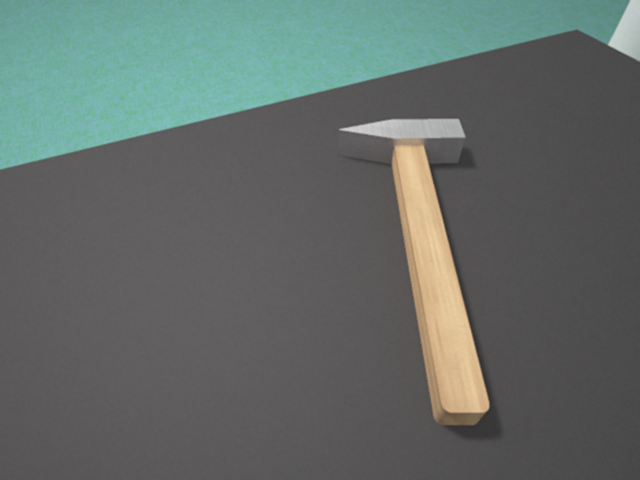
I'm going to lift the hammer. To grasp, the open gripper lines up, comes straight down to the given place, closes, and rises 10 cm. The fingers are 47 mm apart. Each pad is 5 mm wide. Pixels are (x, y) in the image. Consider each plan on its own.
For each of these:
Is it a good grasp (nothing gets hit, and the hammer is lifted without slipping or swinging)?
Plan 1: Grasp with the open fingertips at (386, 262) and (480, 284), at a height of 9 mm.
No.
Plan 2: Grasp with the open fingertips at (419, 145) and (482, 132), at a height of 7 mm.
No.
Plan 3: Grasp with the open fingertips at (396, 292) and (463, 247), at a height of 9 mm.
No.
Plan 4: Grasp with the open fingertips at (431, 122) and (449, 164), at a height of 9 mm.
Yes.
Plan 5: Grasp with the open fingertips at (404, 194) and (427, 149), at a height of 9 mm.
No.
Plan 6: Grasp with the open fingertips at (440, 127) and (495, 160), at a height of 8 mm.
No.
